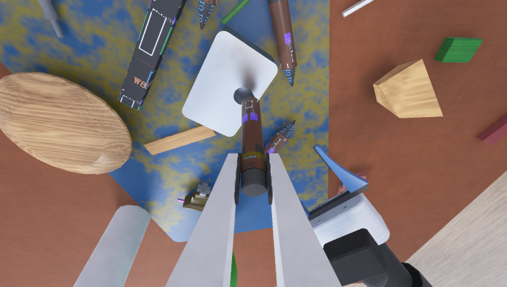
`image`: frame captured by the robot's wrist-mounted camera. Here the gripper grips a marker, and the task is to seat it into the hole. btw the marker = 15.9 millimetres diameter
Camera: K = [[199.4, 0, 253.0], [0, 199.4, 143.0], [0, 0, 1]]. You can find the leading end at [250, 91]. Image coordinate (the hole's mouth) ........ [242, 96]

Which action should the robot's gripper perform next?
Tilt the marker's rear end 9° toward the camera, pivoting on its leading end. Shift the marker 0.0071 m left and 0.0052 m away from the camera. Then slide it straight in.

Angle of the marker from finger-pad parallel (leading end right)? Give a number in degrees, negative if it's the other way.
-2

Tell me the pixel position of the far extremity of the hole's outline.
[243, 105]

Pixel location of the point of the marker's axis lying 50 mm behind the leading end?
[251, 126]

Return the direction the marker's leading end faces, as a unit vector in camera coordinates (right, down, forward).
[-0.03, -0.72, 0.69]

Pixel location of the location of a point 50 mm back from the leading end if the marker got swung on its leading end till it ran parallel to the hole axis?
[252, 117]

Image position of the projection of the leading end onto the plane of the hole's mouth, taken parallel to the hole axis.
[250, 91]

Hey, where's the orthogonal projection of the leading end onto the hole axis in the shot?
[242, 96]
